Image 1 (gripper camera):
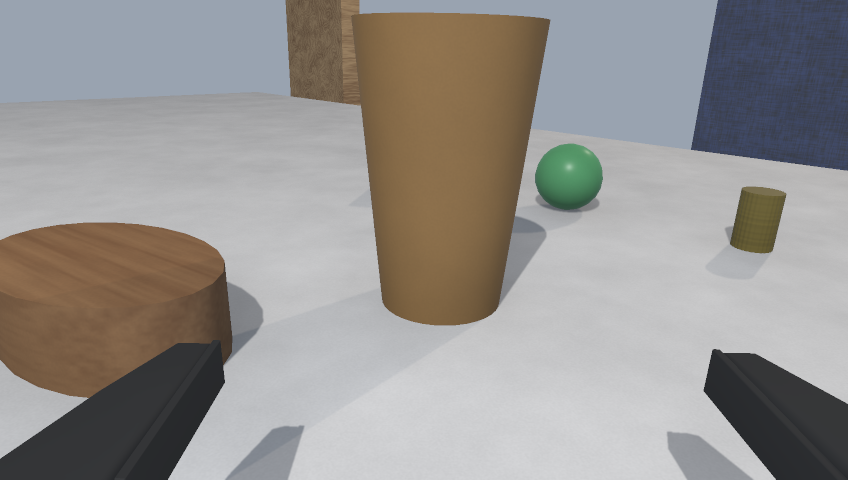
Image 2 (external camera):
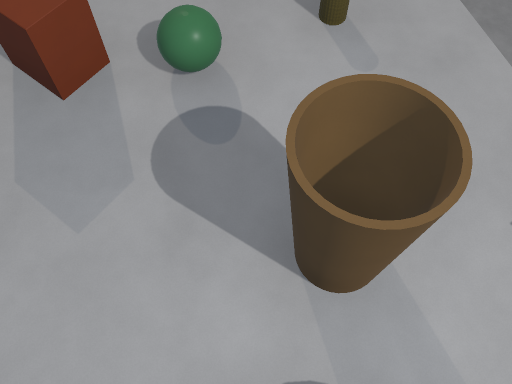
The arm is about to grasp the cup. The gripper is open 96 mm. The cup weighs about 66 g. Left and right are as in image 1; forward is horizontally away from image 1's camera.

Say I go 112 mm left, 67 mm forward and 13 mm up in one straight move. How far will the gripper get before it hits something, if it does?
All the way
